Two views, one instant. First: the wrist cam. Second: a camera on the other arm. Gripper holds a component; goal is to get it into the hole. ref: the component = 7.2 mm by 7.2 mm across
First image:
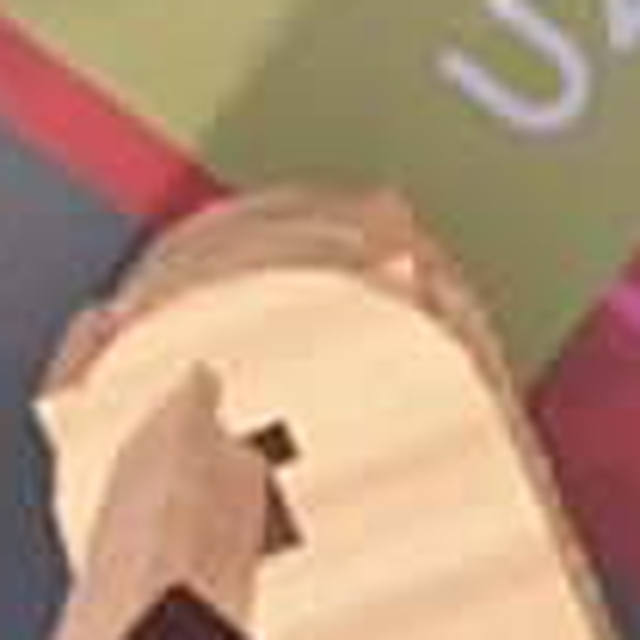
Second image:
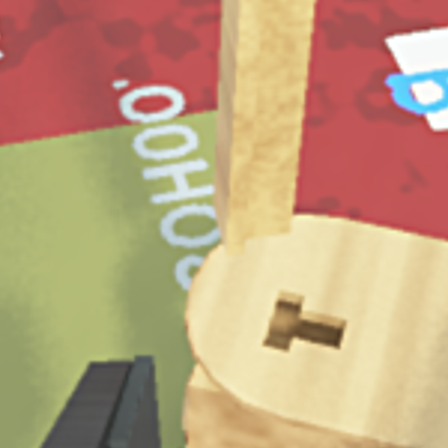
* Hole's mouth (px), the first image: (249, 499)
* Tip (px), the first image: (204, 443)
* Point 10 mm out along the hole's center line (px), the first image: (244, 537)
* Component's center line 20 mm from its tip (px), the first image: (188, 523)
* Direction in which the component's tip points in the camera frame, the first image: [-0.07, -0.29, 0.95]
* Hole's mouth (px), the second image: (307, 325)
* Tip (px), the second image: (253, 226)
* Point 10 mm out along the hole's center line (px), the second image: (314, 267)
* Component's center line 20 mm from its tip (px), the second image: (264, 86)
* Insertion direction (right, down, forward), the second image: [-0.02, 0.69, 0.73]
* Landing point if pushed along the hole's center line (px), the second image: (247, 307)
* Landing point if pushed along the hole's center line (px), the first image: (214, 397)
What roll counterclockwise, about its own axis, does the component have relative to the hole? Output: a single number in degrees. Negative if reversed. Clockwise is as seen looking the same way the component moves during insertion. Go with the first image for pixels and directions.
26
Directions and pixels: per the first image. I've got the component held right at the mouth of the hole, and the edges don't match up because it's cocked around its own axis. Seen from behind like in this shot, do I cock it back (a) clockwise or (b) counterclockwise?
a
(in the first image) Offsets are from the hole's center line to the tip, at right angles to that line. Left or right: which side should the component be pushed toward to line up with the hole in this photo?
right
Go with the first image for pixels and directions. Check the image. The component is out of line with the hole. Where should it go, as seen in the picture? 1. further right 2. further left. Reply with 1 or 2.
1
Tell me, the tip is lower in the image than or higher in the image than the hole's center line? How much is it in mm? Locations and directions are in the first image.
7 mm higher
